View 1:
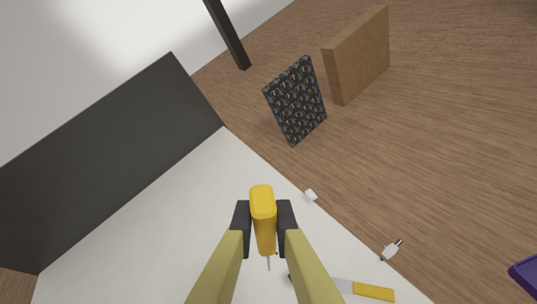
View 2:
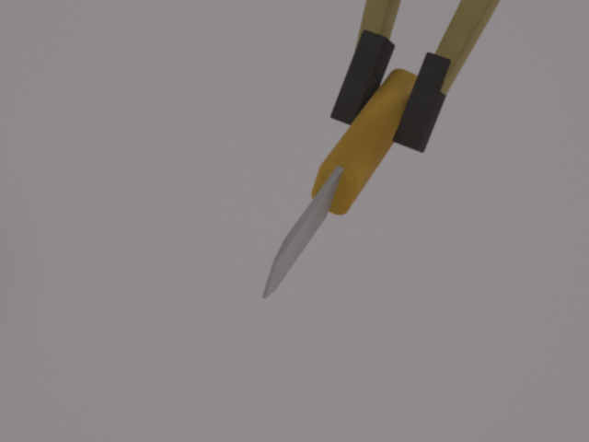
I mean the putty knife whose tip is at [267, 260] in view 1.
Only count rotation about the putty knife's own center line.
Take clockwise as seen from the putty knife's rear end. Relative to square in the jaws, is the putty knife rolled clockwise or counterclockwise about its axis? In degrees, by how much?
counterclockwise, 8°
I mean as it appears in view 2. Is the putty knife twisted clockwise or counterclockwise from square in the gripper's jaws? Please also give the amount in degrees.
clockwise, 8°
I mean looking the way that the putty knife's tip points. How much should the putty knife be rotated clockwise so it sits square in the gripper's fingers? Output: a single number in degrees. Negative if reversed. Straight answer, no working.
8
